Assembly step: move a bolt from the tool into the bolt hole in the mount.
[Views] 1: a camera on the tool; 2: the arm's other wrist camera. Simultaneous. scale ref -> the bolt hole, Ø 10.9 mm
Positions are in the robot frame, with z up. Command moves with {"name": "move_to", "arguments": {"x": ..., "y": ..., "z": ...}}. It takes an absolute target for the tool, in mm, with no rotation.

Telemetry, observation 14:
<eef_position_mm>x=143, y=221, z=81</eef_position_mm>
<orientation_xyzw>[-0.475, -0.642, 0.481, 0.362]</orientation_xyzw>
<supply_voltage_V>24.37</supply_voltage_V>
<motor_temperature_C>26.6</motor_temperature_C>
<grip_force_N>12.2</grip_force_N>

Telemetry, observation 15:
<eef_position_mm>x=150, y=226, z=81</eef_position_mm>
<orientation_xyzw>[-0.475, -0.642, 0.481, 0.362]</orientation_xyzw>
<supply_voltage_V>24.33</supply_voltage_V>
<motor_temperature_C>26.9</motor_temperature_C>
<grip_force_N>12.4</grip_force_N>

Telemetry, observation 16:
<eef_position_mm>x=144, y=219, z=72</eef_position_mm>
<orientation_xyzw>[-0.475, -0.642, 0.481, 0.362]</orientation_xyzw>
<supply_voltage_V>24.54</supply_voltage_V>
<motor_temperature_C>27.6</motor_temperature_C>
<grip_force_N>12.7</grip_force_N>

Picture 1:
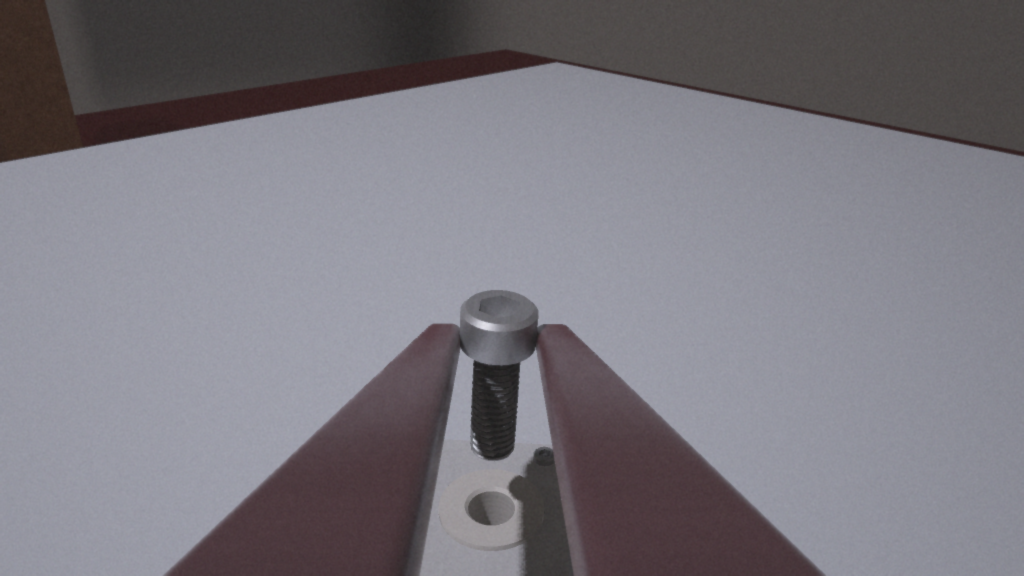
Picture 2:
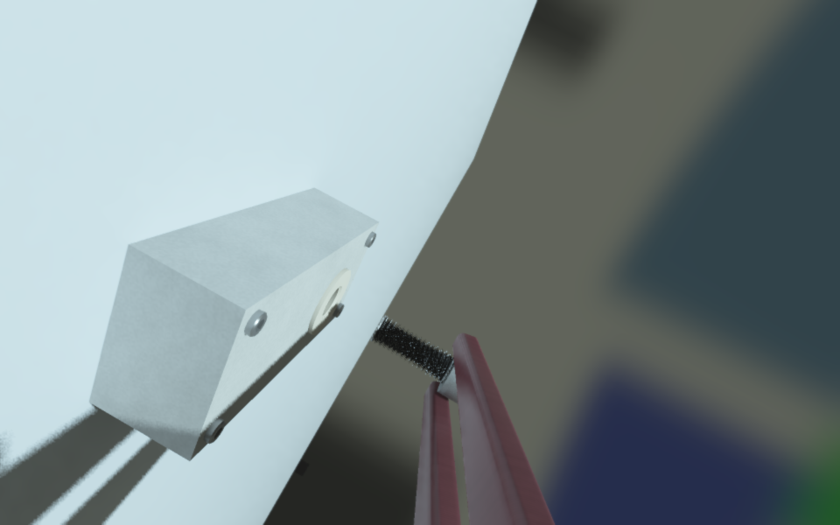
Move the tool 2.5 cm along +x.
{"name": "move_to", "arguments": {"x": 169, "y": 219, "z": 72}}
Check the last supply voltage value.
24.54 V
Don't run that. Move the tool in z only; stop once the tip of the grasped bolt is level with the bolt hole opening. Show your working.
Now at x=144, y=219, z=72
Move by x=0, y=0, z=-17
x: 144 + 0 = 144
y: 219 + 0 = 219
z: 72 - 17 = 55
Final answer: {"name": "move_to", "arguments": {"x": 144, "y": 219, "z": 55}}
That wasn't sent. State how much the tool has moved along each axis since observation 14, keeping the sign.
x=1, y=-2, z=-9
